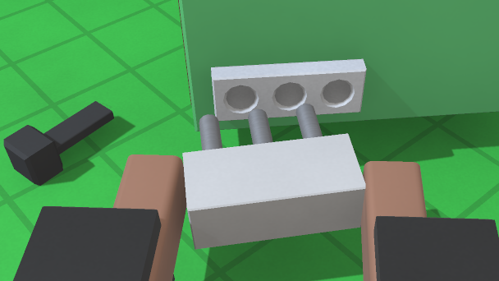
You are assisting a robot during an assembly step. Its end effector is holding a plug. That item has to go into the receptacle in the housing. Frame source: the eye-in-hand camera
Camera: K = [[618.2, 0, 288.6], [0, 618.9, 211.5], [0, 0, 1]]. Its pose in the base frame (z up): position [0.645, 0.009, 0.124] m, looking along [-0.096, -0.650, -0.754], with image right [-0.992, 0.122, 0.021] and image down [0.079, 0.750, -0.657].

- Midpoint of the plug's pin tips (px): [257, 116]
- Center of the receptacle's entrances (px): [289, 96]
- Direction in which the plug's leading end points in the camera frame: [-0.17, -0.74, 0.65]
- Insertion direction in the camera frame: [-0.12, -0.75, 0.65]
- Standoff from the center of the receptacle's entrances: 3 mm
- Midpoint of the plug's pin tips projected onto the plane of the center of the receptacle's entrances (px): [256, 109]
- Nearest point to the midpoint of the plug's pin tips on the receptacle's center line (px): [290, 103]
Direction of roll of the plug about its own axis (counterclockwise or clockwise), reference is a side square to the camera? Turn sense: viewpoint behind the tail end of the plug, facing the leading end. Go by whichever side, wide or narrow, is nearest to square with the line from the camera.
Clockwise
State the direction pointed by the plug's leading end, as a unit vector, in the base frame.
[0.04, -1.00, -0.01]
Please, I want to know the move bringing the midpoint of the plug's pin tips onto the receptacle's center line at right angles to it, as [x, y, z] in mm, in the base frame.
[-8.3, 0.0, 3.4]
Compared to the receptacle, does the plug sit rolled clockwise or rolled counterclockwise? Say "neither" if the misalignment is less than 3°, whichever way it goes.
neither
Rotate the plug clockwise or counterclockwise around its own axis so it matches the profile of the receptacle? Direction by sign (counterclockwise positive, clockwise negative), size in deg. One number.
-1
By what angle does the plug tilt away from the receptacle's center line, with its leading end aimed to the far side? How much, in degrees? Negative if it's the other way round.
0
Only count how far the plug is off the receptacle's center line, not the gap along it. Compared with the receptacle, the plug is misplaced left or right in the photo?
Left
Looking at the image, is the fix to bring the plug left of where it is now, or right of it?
The fix is to bring it right.
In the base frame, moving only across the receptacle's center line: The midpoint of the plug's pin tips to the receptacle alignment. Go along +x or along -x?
-x
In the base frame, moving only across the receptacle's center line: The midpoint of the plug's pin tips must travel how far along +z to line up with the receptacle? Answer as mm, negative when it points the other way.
3
